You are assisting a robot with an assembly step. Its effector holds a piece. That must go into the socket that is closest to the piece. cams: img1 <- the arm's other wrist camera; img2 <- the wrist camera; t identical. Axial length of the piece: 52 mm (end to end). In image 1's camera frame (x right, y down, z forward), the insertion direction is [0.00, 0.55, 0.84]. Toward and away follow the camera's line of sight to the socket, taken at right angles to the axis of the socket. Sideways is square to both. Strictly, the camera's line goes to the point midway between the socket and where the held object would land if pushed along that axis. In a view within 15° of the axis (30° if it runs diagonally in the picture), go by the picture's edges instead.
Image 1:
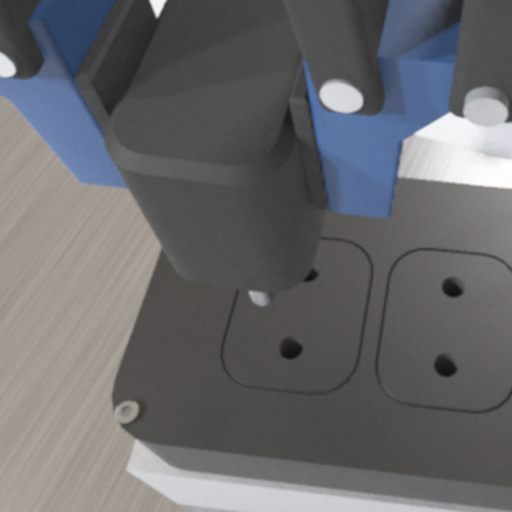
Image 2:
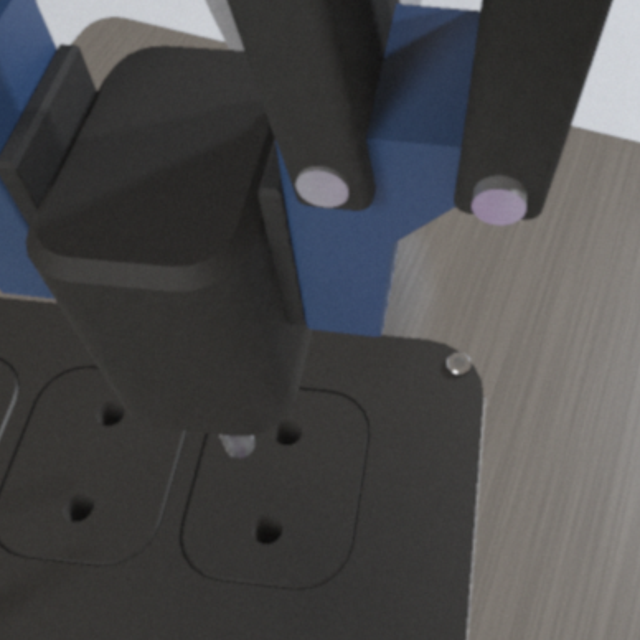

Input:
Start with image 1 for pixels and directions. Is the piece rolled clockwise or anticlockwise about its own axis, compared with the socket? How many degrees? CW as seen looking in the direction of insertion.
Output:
clockwise, 1 deg
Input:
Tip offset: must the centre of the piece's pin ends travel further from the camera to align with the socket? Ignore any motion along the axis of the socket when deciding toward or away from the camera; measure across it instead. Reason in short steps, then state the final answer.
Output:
Image 1: tip at (275, 250), socket at (299, 308)
Image 2: tip at (256, 390), socket at (278, 479)
Let g be the gap along the axis, d the offset away from image 1's camera, and s the offset to the right in image 1
s ≈ -1.0 mm
In image 1 it looks 11.9 mm out along the axis: 0.44 g + 0.9 d + 0.01 s = 11.9
In image 2 it looks 13.9 mm out along the axis: 0.4 g - 0.92 d = 13.9
Solving: g = 30.7 mm, d = -1.8 mm
Answer: yes
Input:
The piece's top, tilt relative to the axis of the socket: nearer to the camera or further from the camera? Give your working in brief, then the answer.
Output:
If it were straight, the piece would be seen about 31° from end-on
It's seen about 29° from end-on
Its top leans 31 - 29 = 2° nearer to the camera, so its tip points further from the camera
Answer: nearer
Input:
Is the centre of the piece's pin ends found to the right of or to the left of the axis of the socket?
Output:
left
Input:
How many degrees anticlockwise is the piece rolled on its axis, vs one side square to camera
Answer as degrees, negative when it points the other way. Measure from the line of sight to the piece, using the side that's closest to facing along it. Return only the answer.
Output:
-27
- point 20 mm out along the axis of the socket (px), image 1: (286, 267)
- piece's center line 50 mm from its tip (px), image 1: (224, 70)
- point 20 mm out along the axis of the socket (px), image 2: (262, 432)
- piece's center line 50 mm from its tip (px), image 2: (172, 156)
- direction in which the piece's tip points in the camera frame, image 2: [0.03, 0.57, 0.82]
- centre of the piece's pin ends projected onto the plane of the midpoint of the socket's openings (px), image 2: (280, 469)
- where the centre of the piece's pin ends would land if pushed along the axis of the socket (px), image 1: (297, 316)
